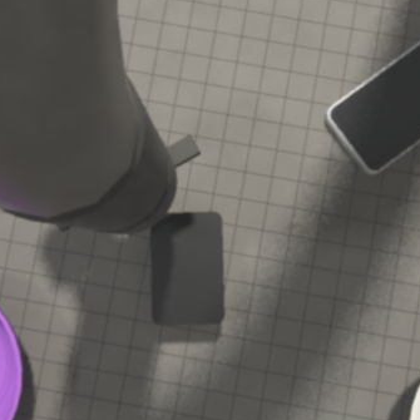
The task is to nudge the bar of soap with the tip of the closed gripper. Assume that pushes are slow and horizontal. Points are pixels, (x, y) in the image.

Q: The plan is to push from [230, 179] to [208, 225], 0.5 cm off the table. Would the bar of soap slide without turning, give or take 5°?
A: Yes.
